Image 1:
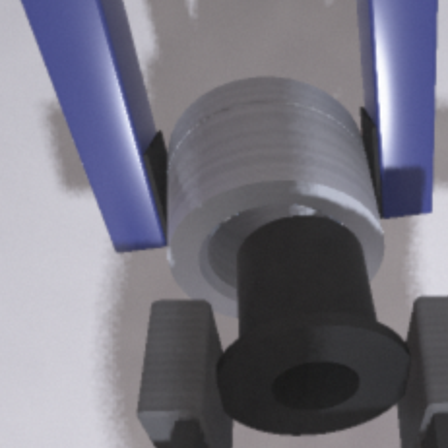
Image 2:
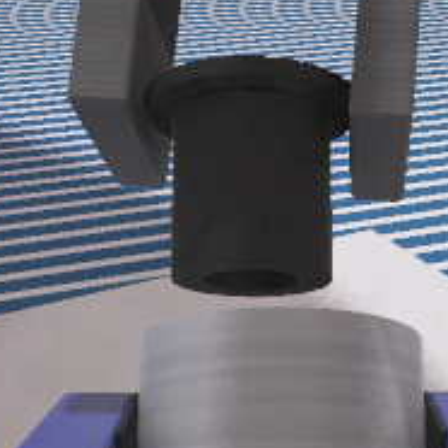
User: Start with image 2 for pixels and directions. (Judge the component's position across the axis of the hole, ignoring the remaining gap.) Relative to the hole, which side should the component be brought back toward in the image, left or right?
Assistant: Right
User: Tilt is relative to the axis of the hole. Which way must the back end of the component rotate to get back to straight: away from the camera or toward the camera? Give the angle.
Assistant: Away from the camera, 5°
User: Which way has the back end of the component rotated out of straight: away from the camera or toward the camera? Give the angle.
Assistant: Toward the camera, 5°
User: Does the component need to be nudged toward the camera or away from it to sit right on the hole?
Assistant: Away from it
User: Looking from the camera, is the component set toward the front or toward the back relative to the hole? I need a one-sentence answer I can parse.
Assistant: It is set toward the front.
